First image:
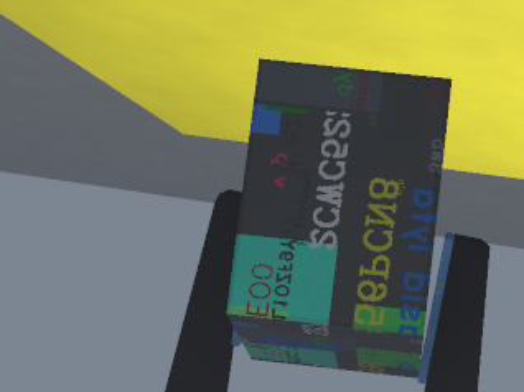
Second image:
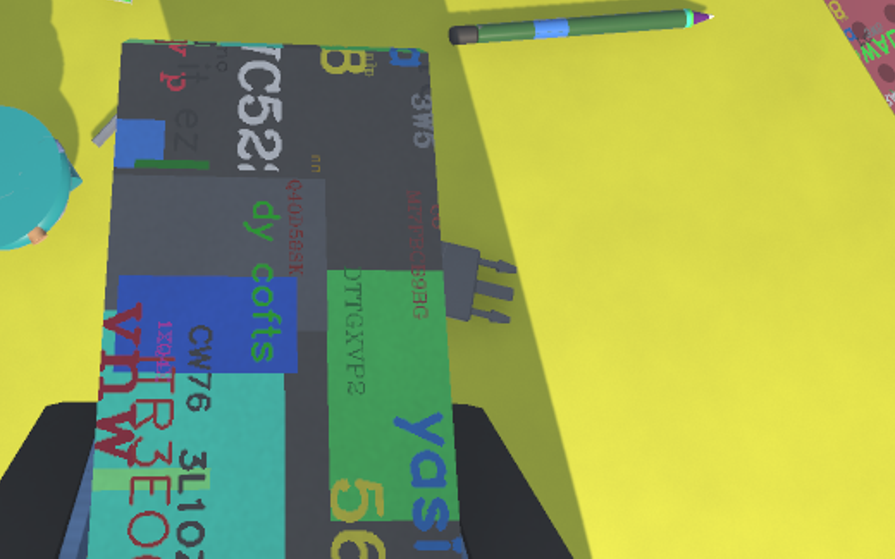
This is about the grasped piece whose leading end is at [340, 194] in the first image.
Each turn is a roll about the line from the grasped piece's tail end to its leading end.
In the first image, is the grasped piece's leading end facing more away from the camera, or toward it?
toward

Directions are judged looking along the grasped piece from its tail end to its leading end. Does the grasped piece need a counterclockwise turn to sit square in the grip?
yes
